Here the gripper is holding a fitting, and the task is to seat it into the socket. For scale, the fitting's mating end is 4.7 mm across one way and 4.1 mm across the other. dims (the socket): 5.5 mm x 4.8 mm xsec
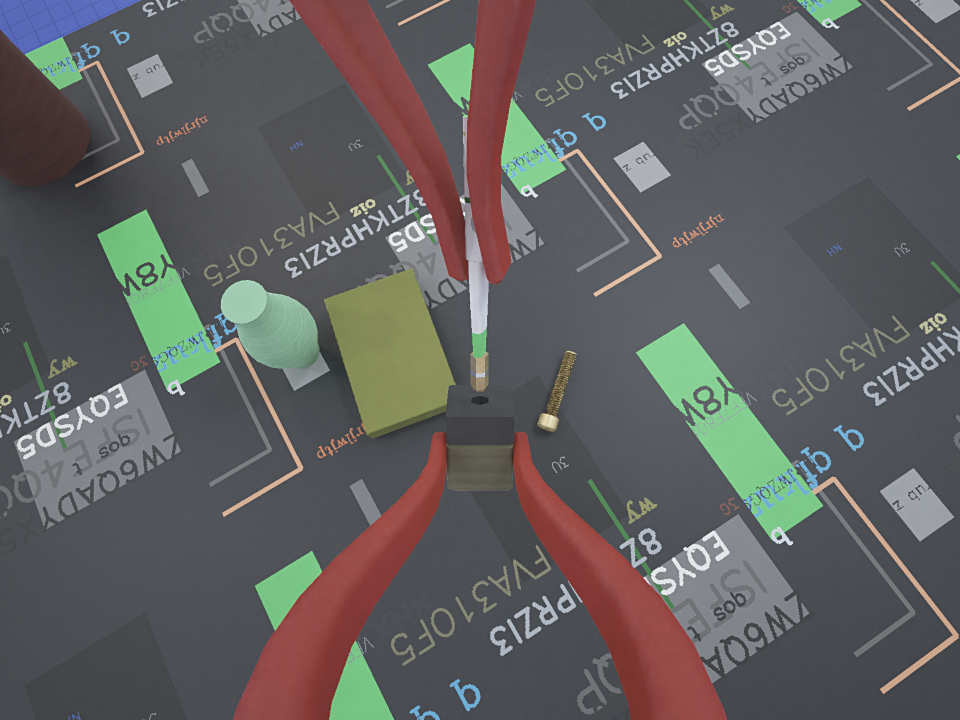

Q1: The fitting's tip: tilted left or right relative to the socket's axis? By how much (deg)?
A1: 0 deg

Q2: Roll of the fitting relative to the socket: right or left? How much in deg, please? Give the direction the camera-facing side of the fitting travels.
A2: 23 deg left

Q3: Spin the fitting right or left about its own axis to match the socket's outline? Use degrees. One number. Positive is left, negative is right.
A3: -23

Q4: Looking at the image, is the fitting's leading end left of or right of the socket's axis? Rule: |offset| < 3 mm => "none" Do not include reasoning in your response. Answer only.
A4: none

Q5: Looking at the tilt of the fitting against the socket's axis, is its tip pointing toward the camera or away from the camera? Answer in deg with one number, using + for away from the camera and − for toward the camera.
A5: 5

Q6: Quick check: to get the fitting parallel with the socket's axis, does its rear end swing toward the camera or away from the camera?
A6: away

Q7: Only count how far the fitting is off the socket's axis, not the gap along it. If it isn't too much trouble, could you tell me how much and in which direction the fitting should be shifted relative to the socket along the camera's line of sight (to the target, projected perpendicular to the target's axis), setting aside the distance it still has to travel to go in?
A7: 4.4 mm away from the camera

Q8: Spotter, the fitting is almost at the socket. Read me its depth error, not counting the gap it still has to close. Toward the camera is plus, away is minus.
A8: +4.4 mm

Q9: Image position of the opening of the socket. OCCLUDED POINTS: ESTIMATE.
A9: (480, 400)

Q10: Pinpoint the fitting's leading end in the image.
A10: (479, 388)

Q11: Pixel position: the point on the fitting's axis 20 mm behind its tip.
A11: (479, 319)

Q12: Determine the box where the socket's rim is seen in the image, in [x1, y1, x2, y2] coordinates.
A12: [471, 395, 488, 404]

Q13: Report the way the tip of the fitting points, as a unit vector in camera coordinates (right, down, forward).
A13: [0.00, 0.87, 0.48]

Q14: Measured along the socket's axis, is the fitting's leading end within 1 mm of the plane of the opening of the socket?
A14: no

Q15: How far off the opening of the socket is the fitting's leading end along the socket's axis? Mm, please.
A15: 5.7 mm

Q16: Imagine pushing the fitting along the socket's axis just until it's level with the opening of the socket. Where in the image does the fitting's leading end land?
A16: (479, 407)
